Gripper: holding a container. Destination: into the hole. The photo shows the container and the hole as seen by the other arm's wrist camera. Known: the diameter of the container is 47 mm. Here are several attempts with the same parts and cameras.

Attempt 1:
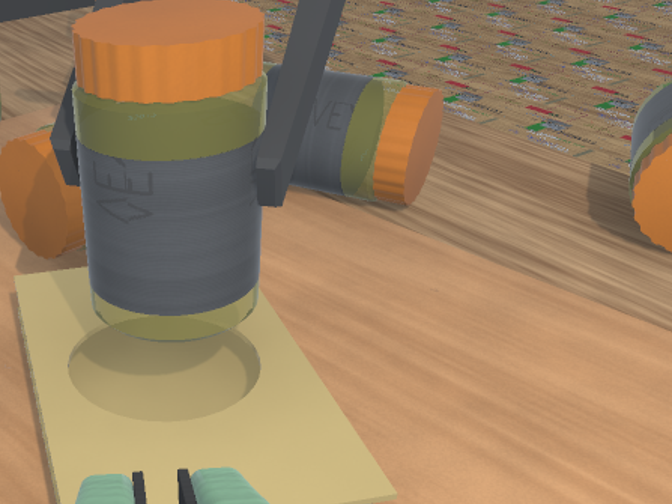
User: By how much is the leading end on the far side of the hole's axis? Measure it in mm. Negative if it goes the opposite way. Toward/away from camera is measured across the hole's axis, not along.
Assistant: +11
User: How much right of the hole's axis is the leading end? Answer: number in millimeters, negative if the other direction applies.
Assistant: +3
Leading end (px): [174, 301]

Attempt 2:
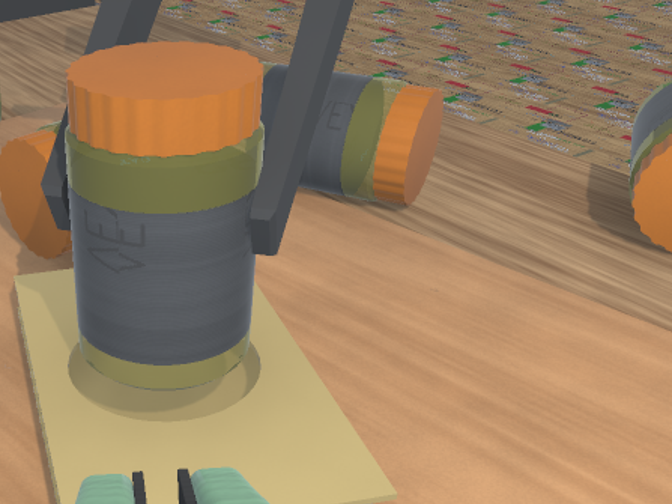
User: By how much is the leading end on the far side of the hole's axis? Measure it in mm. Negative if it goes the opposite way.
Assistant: 0
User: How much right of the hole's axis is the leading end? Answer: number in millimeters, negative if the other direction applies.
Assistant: 0
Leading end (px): [163, 344]

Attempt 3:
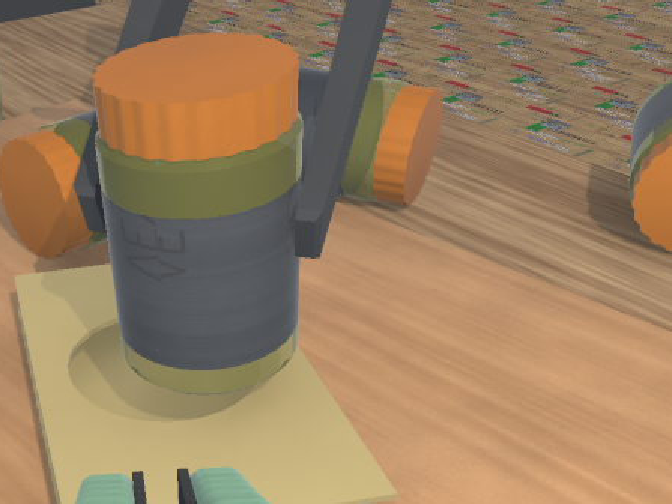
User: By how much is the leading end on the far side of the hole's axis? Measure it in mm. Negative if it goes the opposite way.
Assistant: -4
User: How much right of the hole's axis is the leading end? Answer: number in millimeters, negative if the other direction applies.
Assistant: +12
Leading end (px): [209, 344]

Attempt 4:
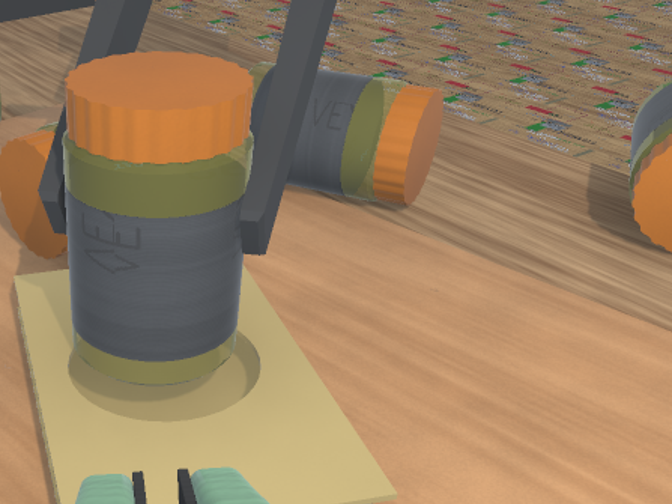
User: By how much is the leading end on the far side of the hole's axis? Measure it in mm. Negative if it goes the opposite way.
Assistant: +9
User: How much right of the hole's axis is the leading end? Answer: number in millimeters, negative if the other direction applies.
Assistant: -3
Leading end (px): [153, 341]

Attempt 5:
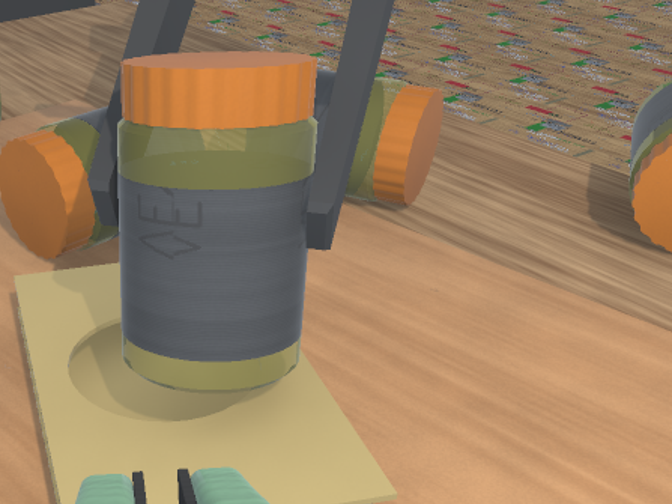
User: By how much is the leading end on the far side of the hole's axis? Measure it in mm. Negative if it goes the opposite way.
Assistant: -9
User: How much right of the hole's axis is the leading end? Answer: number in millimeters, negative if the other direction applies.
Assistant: +13
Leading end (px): [209, 358]
